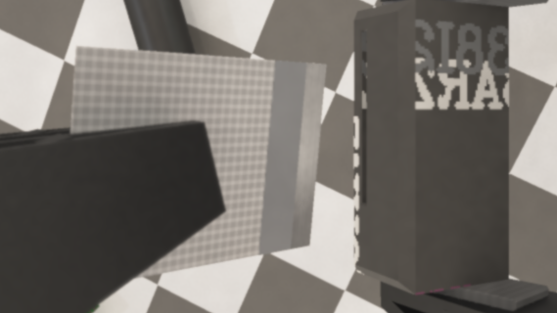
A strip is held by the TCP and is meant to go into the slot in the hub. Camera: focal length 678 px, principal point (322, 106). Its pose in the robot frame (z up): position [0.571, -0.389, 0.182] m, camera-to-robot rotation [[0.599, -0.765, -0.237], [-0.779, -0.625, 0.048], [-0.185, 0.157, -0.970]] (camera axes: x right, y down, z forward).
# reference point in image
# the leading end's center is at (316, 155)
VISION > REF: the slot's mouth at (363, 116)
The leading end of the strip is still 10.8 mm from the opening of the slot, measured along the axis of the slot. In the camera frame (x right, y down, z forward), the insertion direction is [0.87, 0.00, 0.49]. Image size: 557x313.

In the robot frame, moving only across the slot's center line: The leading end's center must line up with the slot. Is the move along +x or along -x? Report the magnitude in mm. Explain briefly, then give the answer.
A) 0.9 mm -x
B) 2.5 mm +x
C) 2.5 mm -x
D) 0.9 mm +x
Move toward the bottom of the picture ≈ -5.9 mm, along [-0.74, -0.64, 0.19]
Move to the far side ≈ 3.5 mm, along [-0.54, 0.39, -0.75]
x: -5.9 × -0.74 + 3.5 × -0.54 = 2.5 mm
So: B
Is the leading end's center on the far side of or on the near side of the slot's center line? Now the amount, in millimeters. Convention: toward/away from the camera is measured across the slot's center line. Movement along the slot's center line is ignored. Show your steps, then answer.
Leading end at (316, 155), slot at (363, 116)
Gap along the axis ≈ 10.8 mm
Pushed straight in, it lands at (376, 153)
Its miss has a component of 11.9 px to the near side
Scale that way ≈ 3.39 px/mm
Offset = 11.9 / 3.39 = 3.5 mm
So: 3.5 mm to the near side
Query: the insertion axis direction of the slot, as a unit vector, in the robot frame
[0.41, -0.66, -0.63]
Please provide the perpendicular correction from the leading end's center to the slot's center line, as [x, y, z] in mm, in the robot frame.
[2.5, 5.2, -3.8]
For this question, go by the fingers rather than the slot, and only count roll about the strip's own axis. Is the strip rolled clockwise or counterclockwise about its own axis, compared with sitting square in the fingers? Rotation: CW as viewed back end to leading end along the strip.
Clockwise
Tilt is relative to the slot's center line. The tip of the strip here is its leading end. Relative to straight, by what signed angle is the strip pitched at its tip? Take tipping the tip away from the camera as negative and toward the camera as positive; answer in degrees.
-16°
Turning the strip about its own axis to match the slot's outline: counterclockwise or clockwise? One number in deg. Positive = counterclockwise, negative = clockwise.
7
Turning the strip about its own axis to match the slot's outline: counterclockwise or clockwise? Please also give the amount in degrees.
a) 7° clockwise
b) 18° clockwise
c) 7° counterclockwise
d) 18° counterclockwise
c
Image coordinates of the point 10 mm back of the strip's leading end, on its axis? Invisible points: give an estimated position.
(265, 158)
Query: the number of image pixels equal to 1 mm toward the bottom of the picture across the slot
6.1
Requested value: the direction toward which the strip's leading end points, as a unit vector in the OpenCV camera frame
[0.71, 0.01, 0.71]
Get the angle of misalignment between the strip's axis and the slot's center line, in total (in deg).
16
